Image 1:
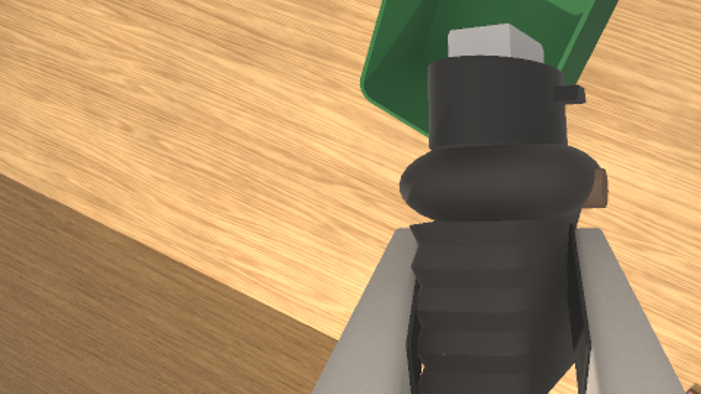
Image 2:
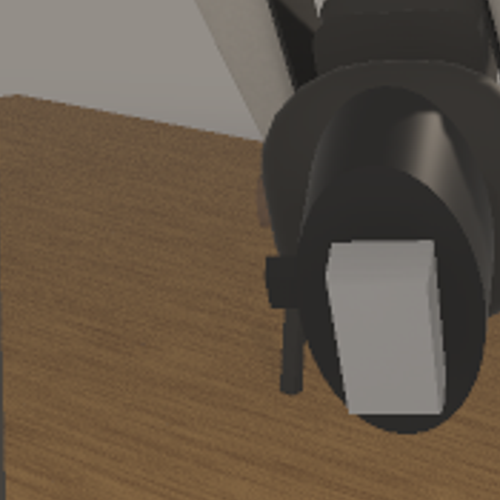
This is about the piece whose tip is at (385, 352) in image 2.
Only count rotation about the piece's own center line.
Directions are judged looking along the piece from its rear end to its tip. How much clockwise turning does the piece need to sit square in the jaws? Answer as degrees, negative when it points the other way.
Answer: 19
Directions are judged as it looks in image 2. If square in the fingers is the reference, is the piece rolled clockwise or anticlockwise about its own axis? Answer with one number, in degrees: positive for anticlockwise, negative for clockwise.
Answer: -19
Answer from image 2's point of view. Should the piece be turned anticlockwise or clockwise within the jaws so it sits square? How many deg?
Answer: anticlockwise, 19°
